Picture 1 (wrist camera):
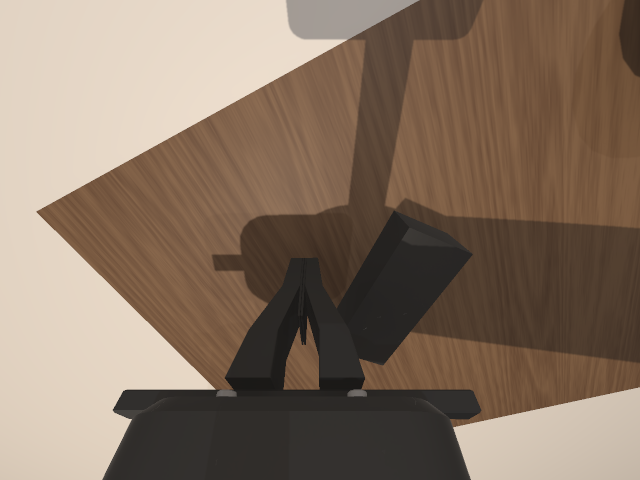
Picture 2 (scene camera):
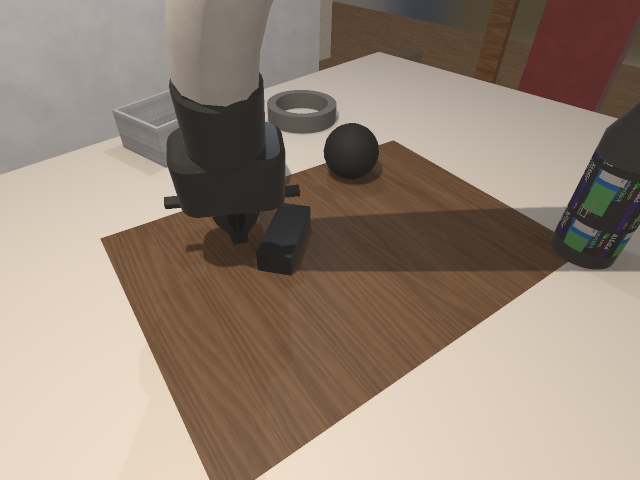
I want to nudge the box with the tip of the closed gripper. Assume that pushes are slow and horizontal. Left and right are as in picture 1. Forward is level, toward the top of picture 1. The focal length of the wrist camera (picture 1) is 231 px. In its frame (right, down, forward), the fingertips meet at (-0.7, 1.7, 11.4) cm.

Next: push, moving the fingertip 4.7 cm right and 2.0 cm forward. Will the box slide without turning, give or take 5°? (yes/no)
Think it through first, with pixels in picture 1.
The push goes from (305, 274) to (408, 238).
In picture 1, it goes mostly right.
The center of mass is at (388, 293).
The push's line passes above the center of mass.
Pushing right, above the center of mass, turns it clockwise.
Answer: no
